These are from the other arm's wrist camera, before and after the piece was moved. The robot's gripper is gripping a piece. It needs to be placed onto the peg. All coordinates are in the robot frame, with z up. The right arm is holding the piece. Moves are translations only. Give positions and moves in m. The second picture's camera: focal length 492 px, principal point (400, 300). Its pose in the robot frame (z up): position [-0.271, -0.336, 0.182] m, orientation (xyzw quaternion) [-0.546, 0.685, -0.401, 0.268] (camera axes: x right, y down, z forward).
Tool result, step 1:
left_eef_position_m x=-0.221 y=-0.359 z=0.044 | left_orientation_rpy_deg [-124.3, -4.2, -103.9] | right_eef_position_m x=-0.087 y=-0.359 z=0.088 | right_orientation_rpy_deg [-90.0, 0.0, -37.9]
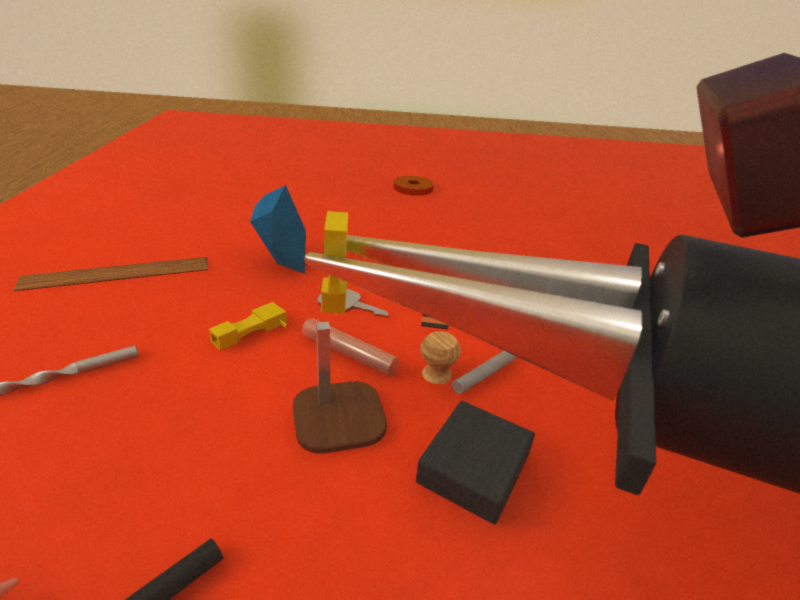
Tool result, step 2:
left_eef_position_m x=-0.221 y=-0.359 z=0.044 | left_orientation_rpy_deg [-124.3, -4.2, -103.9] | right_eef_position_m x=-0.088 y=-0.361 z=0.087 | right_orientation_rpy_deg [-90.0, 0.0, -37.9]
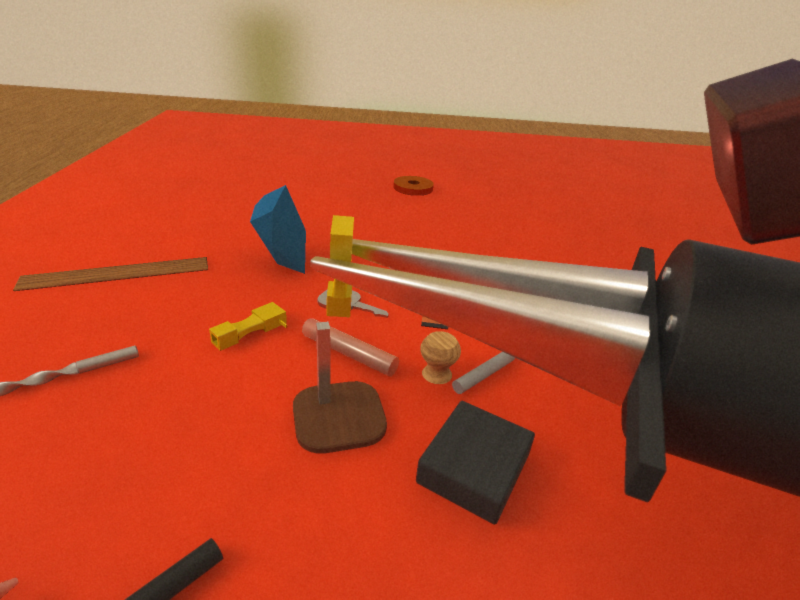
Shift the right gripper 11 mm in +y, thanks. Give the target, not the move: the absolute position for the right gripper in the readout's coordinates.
x=-0.088 y=-0.350 z=0.087
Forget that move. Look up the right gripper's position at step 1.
x=-0.087 y=-0.359 z=0.088
